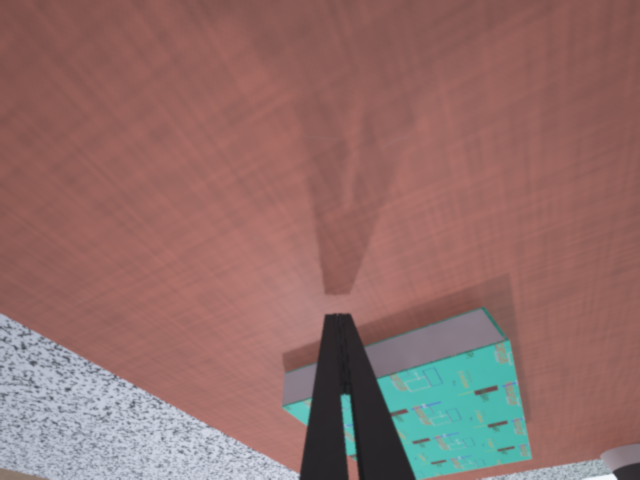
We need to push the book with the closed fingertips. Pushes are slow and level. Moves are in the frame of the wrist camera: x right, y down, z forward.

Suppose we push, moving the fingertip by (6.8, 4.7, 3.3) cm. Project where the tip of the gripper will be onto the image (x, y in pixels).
(433, 372)

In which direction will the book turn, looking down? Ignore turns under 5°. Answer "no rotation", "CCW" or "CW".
CW

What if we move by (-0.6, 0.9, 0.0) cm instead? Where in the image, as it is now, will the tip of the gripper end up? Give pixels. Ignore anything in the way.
(327, 334)

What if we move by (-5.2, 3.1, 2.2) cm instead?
(253, 356)
